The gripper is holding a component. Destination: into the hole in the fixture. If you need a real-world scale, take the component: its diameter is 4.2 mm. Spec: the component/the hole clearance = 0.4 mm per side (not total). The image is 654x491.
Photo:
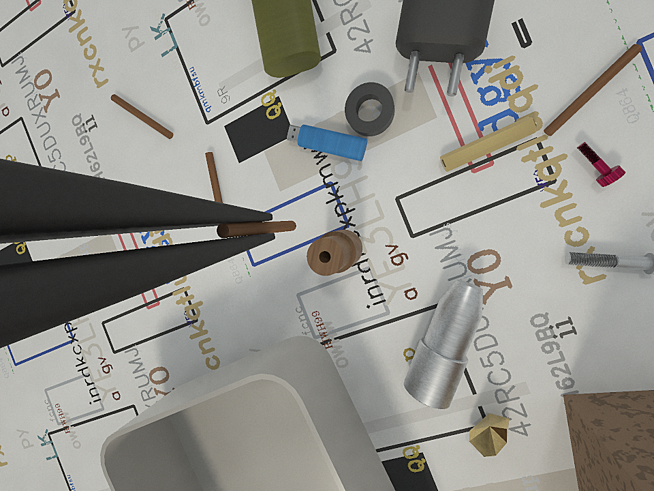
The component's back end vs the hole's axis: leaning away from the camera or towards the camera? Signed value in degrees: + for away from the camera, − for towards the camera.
5.2
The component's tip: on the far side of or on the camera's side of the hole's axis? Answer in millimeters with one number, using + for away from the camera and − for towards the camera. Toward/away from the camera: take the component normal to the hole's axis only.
8.9
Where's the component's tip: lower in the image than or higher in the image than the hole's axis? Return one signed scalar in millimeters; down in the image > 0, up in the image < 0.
-15.9
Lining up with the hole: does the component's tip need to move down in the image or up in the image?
Down
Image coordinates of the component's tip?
(291, 225)
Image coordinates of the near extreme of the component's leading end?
(296, 224)
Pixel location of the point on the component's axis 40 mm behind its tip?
(235, 229)
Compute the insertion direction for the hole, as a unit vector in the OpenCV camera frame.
[0.24, -0.08, 0.97]
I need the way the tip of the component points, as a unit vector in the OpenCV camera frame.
[0.33, -0.08, 0.94]
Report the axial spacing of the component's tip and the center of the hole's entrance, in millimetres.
6.6 mm
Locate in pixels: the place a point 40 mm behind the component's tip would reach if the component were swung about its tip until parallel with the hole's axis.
(246, 229)
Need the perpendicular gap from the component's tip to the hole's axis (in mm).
18.2 mm
